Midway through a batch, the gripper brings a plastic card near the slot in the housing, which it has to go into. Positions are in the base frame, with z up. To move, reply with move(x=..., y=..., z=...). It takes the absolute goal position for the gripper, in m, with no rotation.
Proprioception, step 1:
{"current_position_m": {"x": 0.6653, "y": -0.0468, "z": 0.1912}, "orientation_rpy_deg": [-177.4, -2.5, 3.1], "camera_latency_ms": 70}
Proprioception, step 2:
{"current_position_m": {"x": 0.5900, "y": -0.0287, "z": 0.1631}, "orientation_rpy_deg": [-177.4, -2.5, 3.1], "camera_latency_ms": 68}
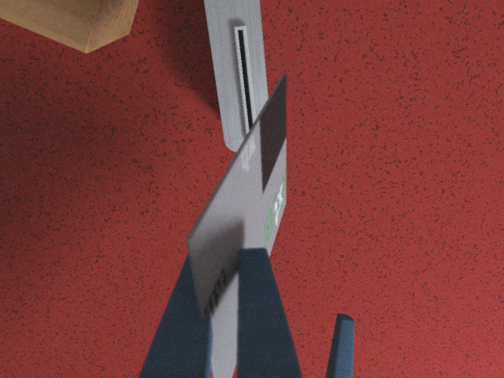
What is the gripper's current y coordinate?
-0.0287 m

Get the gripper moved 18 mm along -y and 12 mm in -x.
move(x=0.5780, y=-0.0467, z=0.1631)

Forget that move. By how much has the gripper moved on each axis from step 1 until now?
{"x": -0.0753, "y": 0.0181, "z": -0.0281}
